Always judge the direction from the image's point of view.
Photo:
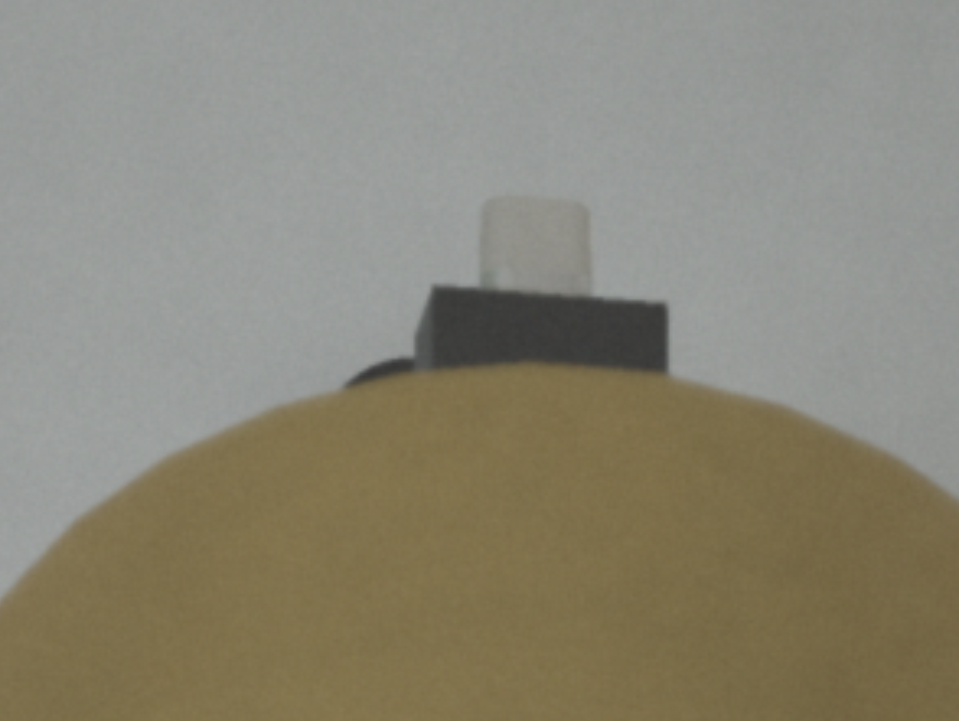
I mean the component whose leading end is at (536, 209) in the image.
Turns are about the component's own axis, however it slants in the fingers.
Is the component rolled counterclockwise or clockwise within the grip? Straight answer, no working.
Clockwise
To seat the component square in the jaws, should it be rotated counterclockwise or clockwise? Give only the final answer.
Counterclockwise
